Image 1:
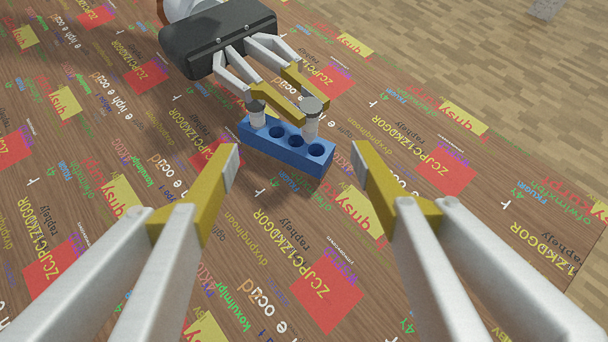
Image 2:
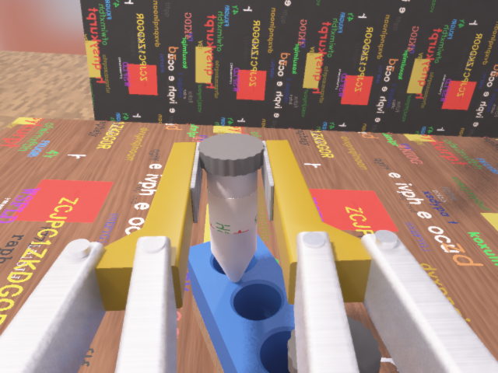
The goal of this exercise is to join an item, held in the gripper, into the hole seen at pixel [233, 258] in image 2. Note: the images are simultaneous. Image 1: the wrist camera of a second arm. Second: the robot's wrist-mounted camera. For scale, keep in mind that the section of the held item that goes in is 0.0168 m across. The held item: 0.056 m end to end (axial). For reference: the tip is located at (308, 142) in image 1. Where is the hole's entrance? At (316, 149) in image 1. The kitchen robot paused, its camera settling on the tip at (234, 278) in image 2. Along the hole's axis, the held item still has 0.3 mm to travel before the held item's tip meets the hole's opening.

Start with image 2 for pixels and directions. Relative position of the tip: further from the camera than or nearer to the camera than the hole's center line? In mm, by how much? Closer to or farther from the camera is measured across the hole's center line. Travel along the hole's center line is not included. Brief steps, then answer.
Image 2: tip at (234, 278), hole at (233, 258)
Image 1: tip at (308, 142), hole at (316, 149)
Let g be the gap along the axis, d the offset away from image 2's camera, and s the offset to the right in image 2
s ≈ -0.5 mm
In image 2 it looks -7.6 mm out along the axis: 0.75 g + 0.66 d = -7.6
In image 1 it looks 6.1 mm out along the axis: 0.63 g - 0.47 d - 0.62 s = 6.1
Solving: g = 0.3 mm, d = -11.9 mm
Answer: Nearer, 11.9 mm
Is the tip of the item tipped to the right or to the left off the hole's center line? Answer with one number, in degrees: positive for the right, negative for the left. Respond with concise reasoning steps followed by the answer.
Tip at (234, 278)
50 mm back along its center line: (231, 161)
If it were straight, that would be at (222, 164)
The difference has a component of 9.7 px to the right
At about 3.1 px/mm, that's 9.7 / 3.1 = 3.1 mm
Its back end leans asin(3.1 / 50) = 4° that way, so its tip points to the left
Answer: -4
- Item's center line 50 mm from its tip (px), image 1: (310, 109)
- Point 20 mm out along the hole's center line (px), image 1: (317, 136)
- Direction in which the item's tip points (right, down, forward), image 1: [-0.02, 0.50, 0.87]
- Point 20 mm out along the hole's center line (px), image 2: (229, 218)
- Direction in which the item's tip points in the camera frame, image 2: [0.01, 0.87, 0.50]
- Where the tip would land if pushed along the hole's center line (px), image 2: (234, 279)
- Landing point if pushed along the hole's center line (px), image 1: (308, 142)
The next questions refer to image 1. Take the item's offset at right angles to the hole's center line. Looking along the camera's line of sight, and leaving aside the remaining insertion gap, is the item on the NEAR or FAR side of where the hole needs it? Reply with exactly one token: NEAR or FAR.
FAR
